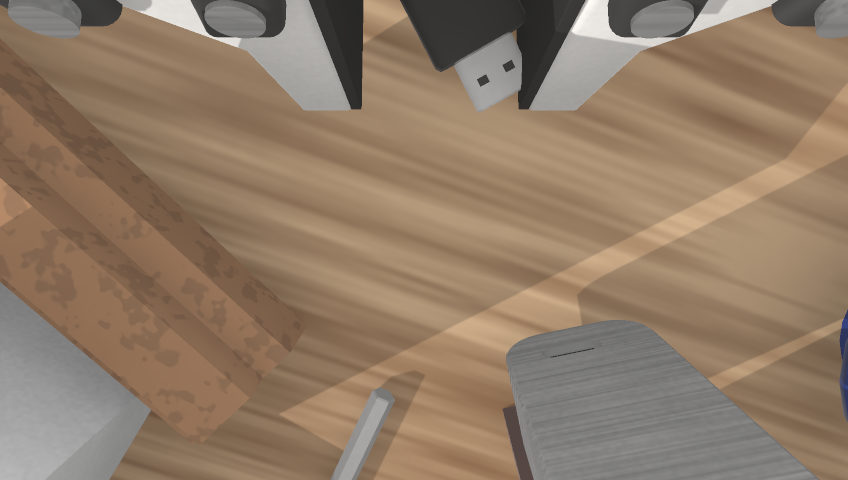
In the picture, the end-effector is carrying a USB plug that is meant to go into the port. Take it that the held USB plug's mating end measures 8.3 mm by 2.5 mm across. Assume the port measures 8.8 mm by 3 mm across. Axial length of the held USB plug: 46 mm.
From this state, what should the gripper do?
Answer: Tilt the USB plug's back end 15° to the right and 4° further from the camera, pivoting on its tip. Move the USB plug 2.6 mm to the right and 1.4 mm further from the camera. Then guide it straight in.
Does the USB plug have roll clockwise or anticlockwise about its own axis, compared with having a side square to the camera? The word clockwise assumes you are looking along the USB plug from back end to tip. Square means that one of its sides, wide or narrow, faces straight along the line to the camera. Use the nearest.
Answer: anticlockwise
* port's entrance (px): (571, 348)
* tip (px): (506, 97)
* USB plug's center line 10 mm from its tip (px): (470, 25)
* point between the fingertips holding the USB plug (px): (439, 29)
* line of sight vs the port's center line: 63°
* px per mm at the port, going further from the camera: 3.2
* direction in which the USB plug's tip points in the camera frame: [0.48, 0.85, 0.20]
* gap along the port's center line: 37.3 mm
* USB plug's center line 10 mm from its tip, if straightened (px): (491, 17)
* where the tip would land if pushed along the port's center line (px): (554, 355)
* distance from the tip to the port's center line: 3.0 mm
